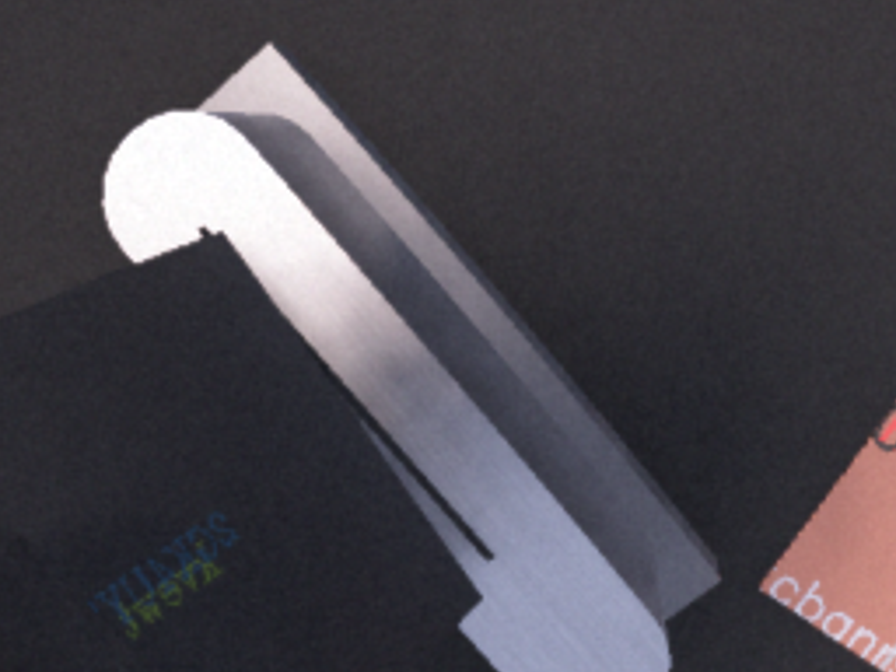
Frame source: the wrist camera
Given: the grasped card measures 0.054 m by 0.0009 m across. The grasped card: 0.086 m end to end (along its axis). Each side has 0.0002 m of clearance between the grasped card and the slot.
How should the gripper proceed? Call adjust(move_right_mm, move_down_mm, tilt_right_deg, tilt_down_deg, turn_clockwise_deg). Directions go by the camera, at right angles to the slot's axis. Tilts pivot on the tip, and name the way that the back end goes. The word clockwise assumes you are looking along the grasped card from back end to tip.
adjust(-1.2, -1.6, 20, -7, -3)
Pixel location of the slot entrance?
[347, 394]
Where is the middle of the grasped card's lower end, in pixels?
[351, 414]
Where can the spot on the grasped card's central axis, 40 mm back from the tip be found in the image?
[139, 556]
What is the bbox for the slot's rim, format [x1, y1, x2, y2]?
[201, 229, 490, 556]
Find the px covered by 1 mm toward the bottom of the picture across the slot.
8.1
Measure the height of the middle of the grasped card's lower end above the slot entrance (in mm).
4.1 mm
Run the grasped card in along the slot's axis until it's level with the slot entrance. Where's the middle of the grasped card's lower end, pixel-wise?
[357, 406]
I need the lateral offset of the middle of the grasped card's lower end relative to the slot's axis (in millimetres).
1.9 mm
